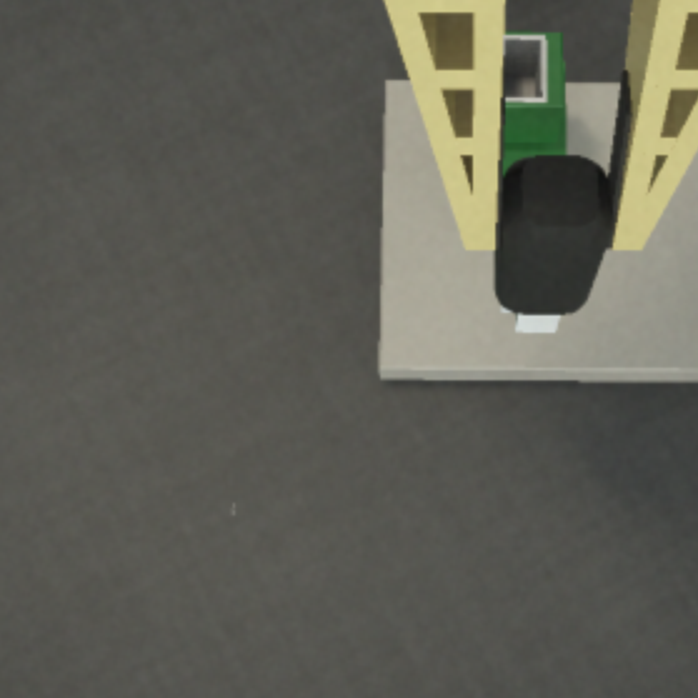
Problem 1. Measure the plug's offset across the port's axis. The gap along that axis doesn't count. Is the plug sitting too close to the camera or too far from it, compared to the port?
Too close
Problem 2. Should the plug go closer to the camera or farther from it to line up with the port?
Farther
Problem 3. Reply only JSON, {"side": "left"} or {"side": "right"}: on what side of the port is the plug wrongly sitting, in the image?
{"side": "right"}
